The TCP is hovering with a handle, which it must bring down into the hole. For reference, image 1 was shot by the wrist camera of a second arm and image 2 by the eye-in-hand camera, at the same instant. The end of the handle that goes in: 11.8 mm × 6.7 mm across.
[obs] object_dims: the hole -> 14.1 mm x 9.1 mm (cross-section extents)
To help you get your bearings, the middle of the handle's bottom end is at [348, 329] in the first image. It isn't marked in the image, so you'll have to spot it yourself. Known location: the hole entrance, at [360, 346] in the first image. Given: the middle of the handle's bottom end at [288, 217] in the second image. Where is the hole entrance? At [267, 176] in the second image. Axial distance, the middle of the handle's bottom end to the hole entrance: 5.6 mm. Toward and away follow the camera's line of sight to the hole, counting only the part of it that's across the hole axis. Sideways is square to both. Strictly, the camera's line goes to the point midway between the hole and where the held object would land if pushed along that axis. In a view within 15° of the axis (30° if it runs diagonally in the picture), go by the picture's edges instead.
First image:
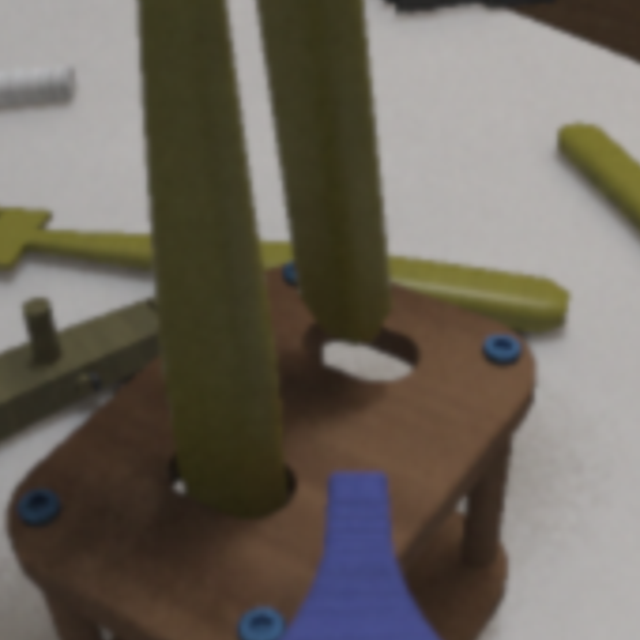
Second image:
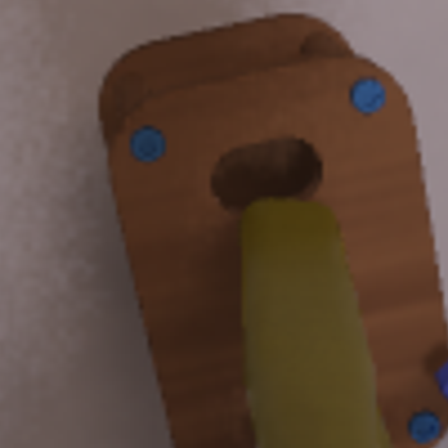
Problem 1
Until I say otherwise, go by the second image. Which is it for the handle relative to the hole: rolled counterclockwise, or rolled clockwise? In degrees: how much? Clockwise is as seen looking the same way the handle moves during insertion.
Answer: Clockwise, 16°
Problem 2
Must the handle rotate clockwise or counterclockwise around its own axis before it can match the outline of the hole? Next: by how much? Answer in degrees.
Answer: Counterclockwise, 16°
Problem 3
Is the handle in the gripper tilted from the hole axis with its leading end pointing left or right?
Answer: Right
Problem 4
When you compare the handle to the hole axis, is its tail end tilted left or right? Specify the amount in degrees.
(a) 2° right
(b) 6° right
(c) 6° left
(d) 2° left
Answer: c
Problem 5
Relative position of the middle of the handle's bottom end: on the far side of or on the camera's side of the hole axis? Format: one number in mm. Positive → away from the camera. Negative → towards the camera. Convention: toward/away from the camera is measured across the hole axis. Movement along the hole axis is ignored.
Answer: 4.1
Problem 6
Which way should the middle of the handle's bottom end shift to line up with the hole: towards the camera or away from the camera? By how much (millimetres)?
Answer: Towards, 4.1 mm
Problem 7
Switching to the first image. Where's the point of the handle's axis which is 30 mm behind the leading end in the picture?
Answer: [316, 67]
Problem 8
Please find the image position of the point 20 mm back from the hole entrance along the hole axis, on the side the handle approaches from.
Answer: [360, 196]
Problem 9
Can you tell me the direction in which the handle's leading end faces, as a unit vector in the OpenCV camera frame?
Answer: [0.08, 0.71, 0.70]
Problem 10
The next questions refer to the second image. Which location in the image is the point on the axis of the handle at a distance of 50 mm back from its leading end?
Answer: [309, 374]
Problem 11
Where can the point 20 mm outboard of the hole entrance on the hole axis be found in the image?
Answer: [292, 220]
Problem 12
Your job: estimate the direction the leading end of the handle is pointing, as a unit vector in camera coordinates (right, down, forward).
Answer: [-0.07, -0.38, 0.92]
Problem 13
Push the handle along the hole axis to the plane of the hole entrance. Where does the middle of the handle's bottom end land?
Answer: [281, 205]
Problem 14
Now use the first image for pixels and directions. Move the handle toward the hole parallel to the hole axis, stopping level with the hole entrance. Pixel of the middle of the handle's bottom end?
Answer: [349, 369]
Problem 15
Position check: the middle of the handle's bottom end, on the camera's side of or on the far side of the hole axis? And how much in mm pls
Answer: Camera's side, 3.9 mm
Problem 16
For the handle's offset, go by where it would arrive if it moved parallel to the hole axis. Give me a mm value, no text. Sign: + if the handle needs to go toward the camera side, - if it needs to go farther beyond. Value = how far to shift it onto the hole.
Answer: -3.9
